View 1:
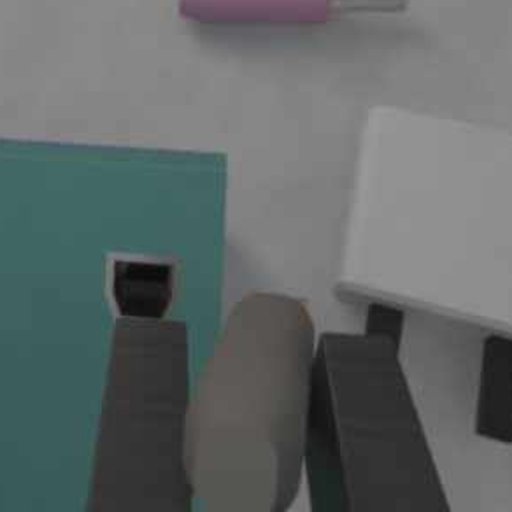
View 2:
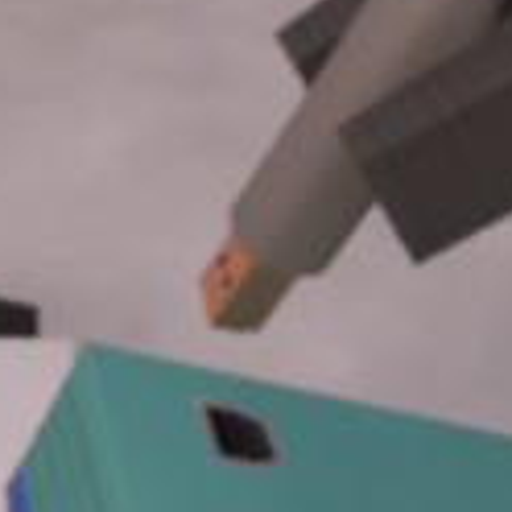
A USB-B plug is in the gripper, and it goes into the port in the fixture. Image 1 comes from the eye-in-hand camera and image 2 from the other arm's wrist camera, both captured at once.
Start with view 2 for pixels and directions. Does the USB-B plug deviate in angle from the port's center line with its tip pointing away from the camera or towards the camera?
away

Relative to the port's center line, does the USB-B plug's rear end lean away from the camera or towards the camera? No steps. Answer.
towards

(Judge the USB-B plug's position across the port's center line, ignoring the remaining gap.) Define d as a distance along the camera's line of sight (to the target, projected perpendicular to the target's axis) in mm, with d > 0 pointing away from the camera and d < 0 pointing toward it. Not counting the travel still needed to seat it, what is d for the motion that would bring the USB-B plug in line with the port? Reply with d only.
-16.9

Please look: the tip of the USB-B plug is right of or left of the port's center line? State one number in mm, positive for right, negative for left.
-9.2

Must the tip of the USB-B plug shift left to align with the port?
no
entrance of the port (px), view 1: (142, 289)
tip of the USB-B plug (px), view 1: (276, 320)
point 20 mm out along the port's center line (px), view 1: (129, 329)
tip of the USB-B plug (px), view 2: (229, 309)
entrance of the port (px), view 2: (240, 436)
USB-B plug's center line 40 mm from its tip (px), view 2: (404, 59)
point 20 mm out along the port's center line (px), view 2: (324, 307)
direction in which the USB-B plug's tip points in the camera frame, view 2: [-0.44, 0.56, 0.70]
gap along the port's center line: 3.6 mm
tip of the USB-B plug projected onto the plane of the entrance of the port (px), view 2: (215, 331)
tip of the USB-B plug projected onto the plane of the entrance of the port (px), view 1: (275, 313)

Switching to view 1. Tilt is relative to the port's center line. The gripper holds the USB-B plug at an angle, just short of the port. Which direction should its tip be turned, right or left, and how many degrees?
Left, 7 degrees

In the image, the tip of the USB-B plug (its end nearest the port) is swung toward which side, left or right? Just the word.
right
